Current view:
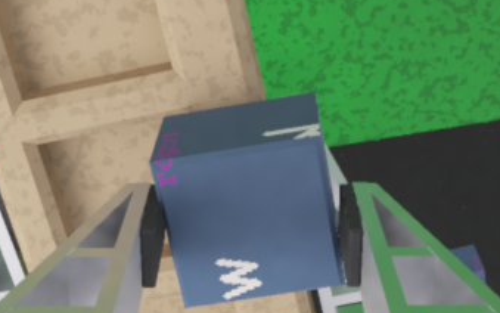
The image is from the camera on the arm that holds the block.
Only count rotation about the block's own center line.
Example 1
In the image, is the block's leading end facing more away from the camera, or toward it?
away
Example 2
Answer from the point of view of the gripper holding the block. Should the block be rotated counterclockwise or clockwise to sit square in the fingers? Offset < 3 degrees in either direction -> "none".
clockwise
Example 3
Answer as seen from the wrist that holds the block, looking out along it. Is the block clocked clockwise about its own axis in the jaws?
no
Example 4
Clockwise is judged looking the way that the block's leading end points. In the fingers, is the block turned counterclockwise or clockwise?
counterclockwise
